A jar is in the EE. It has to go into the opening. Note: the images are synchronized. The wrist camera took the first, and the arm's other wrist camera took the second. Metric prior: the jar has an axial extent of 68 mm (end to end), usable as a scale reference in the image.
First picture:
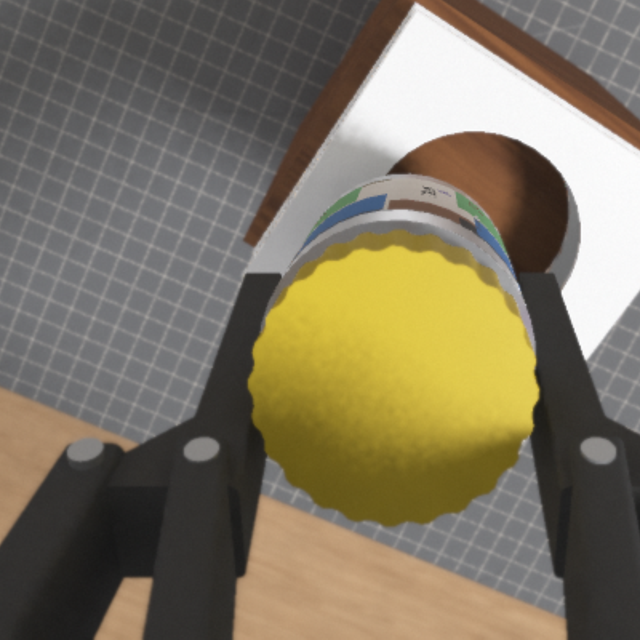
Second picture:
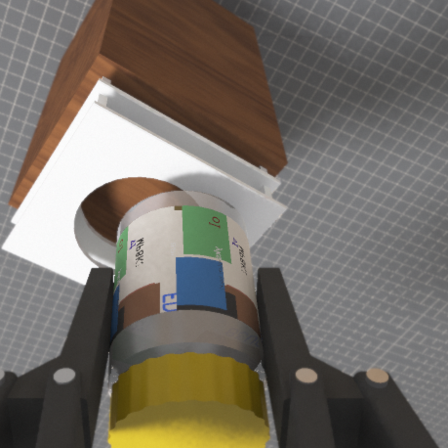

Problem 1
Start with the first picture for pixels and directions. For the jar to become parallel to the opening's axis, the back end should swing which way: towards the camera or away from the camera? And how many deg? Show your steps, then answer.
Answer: Leading end at (405, 274)
50 mm back along its center line: (397, 348)
If it were straight, that would be at (404, 387)
The difference has a component of 38.4 px towards the camera
At about 6.05 px/mm, that's 38.4 / 6.05 = 6.3 mm
Its back end leans asin(6.3 / 50) = 7° that way, so its leading end points away from the camera
So: Away, 7°
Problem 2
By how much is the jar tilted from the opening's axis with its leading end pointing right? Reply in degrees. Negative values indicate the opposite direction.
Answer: +1
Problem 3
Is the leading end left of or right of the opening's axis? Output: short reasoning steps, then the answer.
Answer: Leading end at (405, 274), opening at (473, 236)
Gap along the axis ≈ 7.5 mm
Pushed straight in, it lands at (405, 261)
Its miss has a component of 69.8 px left
Scale that way ≈ 4.83 px/mm
Offset = 69.8 / 4.83 = 14.5 mm
So: Left
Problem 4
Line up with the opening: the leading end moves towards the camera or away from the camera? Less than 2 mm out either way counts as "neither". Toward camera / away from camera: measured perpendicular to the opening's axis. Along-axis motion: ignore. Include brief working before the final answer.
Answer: The first picture: leading end at (405, 274), opening at (473, 236)
The second picture: leading end at (182, 233), opening at (140, 231)
Let g be the gap along the axis, d the offset away from the first picture's camera, and s the offset to the right in the first picture
s ≈ -14.5 mm
In the first picture it looks 4.8 mm out along the axis: 0.32 g + 0.94 d + 0.1 s = 4.8
In the second picture it looks -0.5 mm out along the axis: 0.64 g - 0.75 d + 0.15 s = -0.5
Solving: g = 7.4 mm, d = 4.1 mm
So: Towards
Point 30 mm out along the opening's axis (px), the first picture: (483, 289)
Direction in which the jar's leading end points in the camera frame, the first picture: [0.03, -0.12, 0.99]
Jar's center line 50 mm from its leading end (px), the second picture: (187, 373)
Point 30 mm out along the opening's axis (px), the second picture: (135, 296)
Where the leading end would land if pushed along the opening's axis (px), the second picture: (182, 218)
